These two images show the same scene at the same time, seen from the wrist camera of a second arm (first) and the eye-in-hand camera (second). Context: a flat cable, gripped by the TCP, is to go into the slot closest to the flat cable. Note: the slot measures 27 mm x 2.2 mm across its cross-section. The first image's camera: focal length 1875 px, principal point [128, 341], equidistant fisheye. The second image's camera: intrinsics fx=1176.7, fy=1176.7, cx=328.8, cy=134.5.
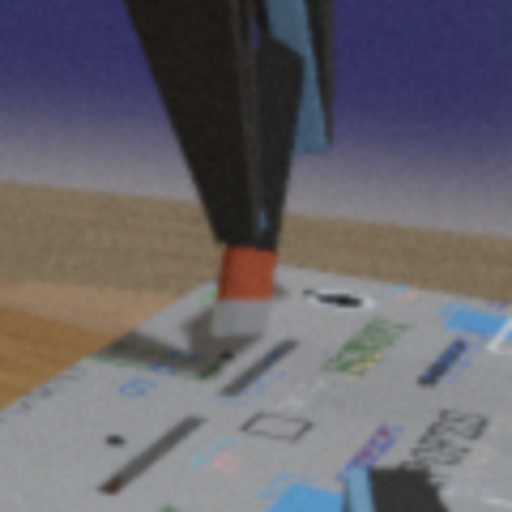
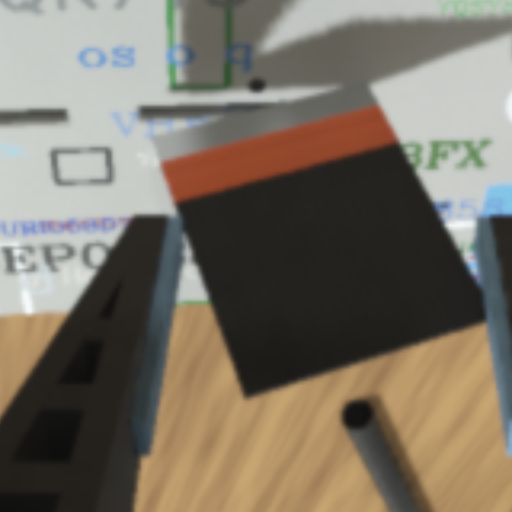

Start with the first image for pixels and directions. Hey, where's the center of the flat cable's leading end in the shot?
[239, 334]
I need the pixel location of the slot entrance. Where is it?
[260, 364]
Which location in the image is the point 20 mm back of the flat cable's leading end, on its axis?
[266, 166]
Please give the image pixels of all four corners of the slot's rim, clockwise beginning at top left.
[214, 392], [285, 336], [302, 339], [233, 396]
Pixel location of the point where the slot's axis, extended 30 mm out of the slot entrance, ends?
[285, 113]
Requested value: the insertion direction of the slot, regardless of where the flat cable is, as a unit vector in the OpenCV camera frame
[-0.08, 0.96, 0.28]
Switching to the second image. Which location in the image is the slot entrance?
[255, 110]
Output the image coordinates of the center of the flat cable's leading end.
[261, 111]
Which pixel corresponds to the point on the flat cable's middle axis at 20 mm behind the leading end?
[321, 242]
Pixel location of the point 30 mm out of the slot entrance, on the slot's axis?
[278, 323]
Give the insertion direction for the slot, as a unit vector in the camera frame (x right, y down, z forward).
[-0.12, -0.72, 0.68]
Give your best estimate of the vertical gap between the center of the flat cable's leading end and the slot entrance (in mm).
3.1
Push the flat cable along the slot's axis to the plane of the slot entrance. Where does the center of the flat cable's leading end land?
[258, 92]
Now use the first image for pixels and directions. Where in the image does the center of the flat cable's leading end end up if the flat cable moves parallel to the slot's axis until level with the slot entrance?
[237, 359]
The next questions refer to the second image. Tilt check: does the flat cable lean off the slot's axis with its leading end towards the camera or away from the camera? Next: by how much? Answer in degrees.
1° towards
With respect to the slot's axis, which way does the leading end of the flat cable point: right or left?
left
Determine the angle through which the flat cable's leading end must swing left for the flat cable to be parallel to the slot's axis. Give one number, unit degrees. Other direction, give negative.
-13
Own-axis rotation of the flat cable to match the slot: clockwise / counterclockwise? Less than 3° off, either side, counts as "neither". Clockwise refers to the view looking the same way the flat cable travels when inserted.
clockwise
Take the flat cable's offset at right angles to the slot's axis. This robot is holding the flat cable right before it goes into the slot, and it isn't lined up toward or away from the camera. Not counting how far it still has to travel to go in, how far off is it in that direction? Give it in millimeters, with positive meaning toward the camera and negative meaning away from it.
+3.0 mm
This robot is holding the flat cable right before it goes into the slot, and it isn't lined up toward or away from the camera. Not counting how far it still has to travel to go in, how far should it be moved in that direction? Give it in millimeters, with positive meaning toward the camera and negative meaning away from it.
-3.0 mm
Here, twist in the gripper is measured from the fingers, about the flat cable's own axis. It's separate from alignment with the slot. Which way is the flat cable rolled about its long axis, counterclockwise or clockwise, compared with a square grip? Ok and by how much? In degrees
0°
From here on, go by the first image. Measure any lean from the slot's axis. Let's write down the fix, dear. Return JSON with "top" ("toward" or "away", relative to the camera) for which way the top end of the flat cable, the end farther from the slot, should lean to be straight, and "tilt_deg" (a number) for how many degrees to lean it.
{"top": "toward", "tilt_deg": 13}
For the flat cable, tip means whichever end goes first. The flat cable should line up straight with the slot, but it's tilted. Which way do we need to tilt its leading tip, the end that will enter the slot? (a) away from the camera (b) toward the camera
a
